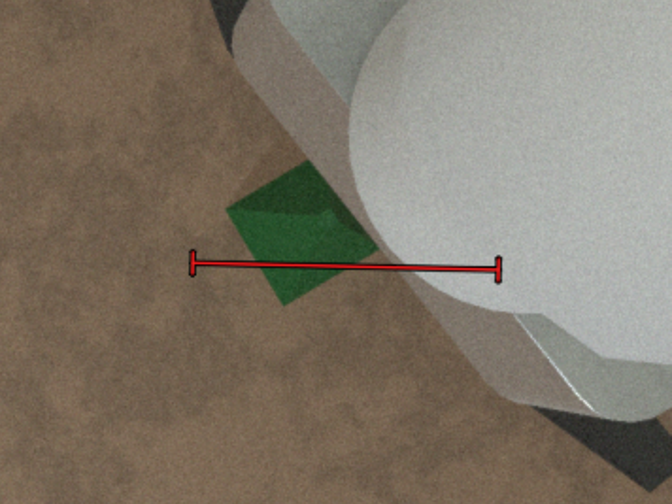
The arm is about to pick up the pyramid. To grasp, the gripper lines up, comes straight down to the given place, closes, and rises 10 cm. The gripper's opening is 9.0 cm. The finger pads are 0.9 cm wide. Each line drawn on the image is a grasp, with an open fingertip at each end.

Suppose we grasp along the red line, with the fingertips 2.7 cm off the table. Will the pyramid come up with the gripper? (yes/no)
no
